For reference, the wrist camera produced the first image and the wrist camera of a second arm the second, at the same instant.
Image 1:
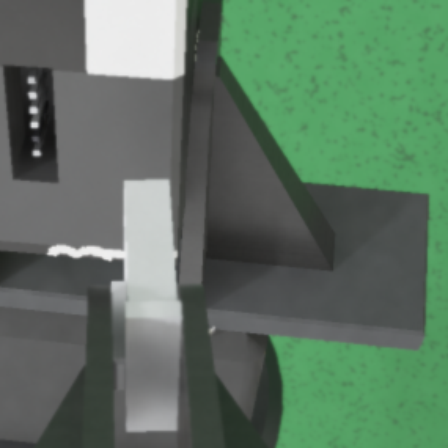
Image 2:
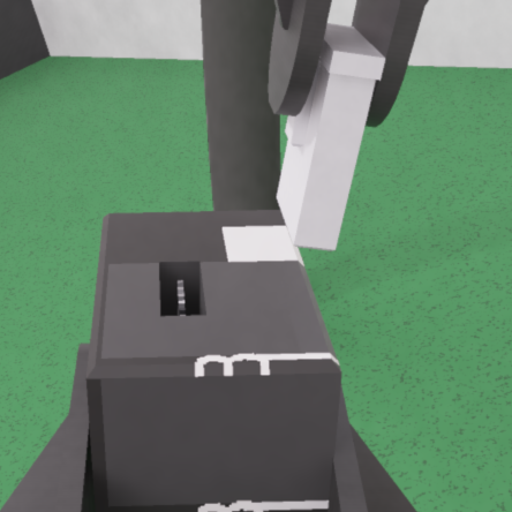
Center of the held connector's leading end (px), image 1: (145, 232)
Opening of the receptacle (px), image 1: (31, 126)
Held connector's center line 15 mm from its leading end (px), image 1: (150, 338)
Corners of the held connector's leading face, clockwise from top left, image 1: (124, 178), (168, 177), (166, 282), (124, 283)
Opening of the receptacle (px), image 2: (181, 287)
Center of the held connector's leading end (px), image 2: (303, 224)
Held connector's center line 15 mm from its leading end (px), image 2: (333, 87)
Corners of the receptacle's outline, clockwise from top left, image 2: (158, 262), (199, 261), (206, 315), (160, 316)
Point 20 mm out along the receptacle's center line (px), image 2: (179, 120)
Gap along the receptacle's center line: 9.7 mm
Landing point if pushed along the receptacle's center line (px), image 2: (298, 303)
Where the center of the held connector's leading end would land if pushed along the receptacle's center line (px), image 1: (156, 172)
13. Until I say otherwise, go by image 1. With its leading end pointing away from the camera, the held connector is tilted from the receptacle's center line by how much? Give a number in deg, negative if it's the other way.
2
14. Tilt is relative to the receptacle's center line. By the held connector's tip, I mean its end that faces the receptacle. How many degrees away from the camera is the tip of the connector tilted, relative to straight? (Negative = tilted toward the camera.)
2°
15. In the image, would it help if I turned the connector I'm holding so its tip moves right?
Yes
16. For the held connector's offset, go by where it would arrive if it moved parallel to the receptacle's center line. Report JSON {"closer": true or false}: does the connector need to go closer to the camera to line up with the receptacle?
{"closer": true}
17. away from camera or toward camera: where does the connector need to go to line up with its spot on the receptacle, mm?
toward camera, 2.5 mm
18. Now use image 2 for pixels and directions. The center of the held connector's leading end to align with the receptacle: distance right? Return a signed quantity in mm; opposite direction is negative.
-14.1
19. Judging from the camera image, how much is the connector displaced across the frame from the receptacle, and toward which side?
14.1 mm toward the right
